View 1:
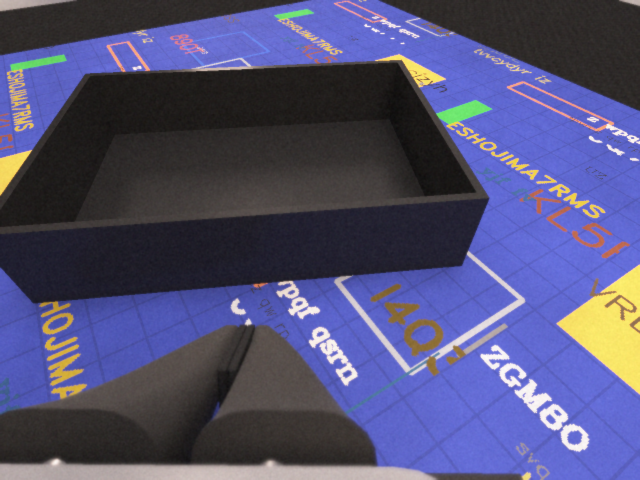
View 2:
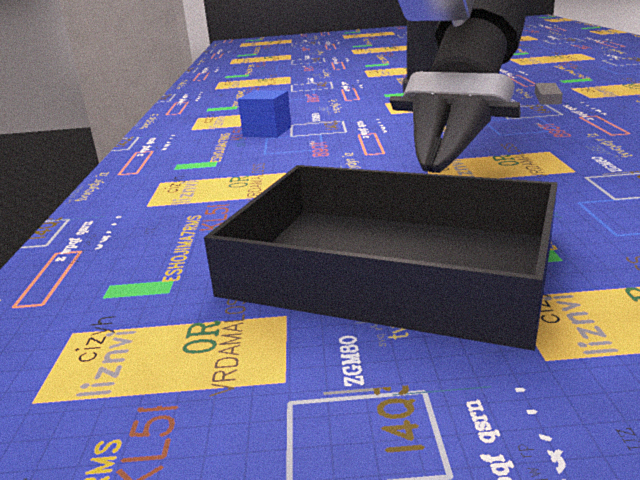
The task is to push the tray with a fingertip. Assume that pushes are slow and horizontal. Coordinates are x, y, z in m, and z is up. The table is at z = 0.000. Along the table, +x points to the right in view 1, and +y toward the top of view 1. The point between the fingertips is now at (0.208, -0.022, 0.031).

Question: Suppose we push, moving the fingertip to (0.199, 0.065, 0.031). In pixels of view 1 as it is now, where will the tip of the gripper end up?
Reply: (253, 181)

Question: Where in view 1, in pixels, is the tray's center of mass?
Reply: (253, 170)

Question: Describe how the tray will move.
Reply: It slides along with almost no turn.

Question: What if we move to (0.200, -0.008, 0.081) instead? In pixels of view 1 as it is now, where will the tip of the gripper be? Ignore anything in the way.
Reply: (200, 202)

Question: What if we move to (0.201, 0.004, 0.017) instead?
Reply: (243, 302)

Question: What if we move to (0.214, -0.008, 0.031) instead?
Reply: (269, 305)

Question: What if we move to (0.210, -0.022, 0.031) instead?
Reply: (253, 340)

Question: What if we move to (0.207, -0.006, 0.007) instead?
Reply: (258, 336)

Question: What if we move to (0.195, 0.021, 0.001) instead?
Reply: (239, 290)
